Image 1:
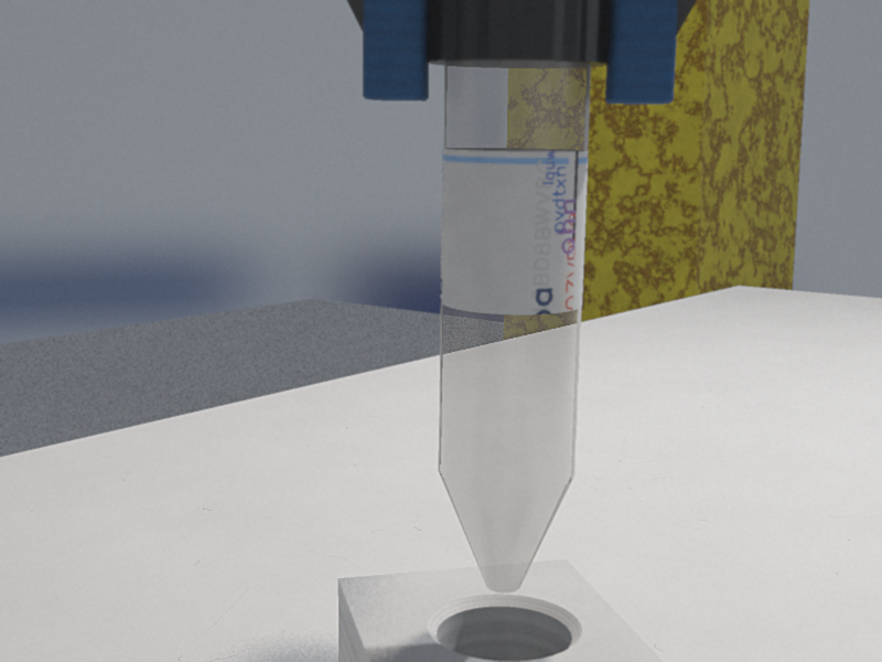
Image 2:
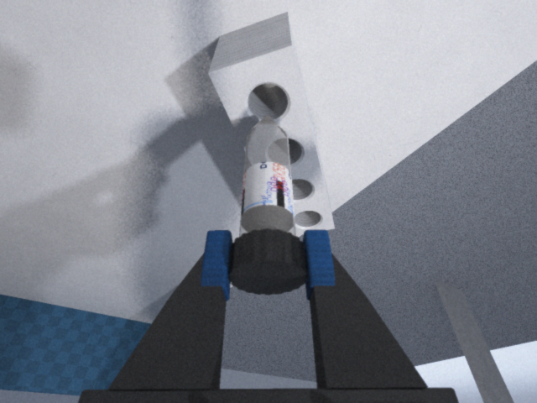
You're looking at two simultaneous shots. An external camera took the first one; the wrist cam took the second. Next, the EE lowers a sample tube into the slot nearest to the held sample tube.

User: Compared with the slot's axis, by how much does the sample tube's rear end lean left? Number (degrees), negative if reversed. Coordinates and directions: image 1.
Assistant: -1

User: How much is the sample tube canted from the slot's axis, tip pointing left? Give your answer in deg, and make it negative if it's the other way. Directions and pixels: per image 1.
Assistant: 1

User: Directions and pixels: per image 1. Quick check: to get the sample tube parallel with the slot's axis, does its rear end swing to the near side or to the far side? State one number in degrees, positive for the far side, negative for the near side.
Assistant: 1

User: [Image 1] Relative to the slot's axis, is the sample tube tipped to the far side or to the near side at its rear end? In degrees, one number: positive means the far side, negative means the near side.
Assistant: -1

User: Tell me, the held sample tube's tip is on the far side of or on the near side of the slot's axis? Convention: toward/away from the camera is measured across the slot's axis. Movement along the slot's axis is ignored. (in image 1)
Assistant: Near side

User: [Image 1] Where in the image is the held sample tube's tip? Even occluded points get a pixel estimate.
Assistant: (503, 585)

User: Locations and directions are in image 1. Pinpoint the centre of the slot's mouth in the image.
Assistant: (504, 625)

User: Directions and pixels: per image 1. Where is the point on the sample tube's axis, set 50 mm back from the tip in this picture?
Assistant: (510, 321)

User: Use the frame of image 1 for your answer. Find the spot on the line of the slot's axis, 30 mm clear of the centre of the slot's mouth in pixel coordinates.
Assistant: (506, 474)

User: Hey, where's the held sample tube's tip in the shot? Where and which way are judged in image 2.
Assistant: (267, 119)

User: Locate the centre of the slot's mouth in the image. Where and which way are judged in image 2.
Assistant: (267, 104)

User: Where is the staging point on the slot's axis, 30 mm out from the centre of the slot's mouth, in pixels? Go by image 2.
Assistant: (267, 131)

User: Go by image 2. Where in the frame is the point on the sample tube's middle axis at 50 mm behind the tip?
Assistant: (267, 175)

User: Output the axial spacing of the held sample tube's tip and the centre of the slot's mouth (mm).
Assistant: 10 mm

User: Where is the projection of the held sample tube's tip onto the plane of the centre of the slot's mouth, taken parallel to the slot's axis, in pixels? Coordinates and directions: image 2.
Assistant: (267, 111)

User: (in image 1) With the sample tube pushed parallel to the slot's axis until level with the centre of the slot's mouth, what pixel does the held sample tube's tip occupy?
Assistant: (502, 637)

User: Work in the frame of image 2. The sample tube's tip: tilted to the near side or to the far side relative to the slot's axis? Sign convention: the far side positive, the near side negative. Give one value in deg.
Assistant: -1
